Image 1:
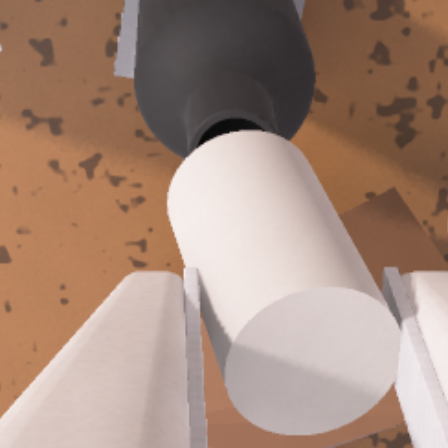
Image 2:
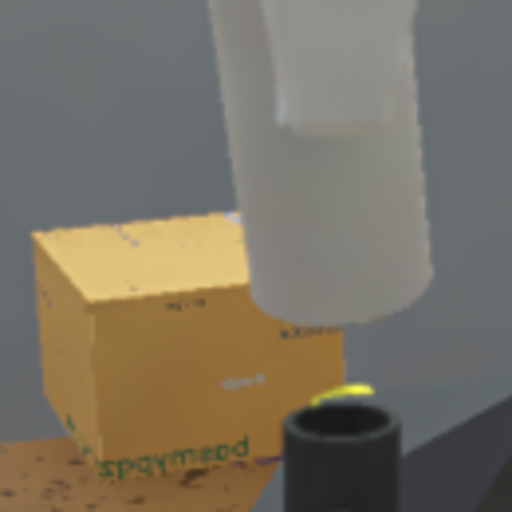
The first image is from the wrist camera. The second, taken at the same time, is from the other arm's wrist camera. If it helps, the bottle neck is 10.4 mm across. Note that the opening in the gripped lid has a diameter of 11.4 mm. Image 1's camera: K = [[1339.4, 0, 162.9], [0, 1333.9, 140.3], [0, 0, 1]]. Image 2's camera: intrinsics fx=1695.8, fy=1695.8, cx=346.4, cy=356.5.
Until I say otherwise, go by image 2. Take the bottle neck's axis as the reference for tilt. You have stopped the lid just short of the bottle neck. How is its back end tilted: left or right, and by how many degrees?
Left, 5°

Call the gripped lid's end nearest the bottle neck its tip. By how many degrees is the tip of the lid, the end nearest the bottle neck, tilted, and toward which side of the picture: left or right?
5° to the right

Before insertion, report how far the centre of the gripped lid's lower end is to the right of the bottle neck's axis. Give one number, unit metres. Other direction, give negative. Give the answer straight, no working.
0.0002

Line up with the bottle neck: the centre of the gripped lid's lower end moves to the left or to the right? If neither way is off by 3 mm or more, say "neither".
neither

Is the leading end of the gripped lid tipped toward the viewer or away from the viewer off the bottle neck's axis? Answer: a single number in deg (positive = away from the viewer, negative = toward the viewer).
11

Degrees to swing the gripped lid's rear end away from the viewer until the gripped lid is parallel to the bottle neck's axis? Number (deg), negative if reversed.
11

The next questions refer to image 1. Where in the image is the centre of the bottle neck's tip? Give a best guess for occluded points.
(234, 154)

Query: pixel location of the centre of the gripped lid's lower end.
(240, 195)

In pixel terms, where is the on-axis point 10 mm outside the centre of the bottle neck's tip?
(239, 189)

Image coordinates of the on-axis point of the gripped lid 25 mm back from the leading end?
(304, 340)

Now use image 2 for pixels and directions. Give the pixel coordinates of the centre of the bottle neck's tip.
(341, 420)

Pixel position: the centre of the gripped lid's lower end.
(341, 284)

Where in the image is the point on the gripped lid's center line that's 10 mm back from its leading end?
(328, 176)

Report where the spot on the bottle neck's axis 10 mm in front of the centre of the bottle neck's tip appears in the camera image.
(339, 309)

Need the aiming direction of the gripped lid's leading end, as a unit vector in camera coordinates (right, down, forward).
[0.10, 0.87, 0.49]

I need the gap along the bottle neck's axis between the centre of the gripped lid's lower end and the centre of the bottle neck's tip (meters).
0.0122 m

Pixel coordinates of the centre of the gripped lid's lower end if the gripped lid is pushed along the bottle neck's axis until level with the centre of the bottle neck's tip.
(343, 420)

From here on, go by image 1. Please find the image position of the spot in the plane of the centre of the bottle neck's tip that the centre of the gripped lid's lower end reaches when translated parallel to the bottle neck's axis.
(234, 152)
